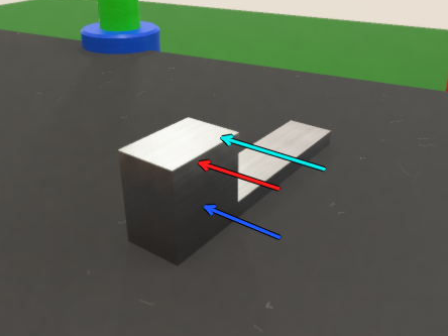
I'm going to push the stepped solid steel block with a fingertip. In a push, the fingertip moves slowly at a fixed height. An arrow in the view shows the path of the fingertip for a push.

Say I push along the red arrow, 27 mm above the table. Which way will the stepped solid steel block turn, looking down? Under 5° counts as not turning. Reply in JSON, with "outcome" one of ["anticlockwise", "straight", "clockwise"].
{"outcome": "clockwise"}
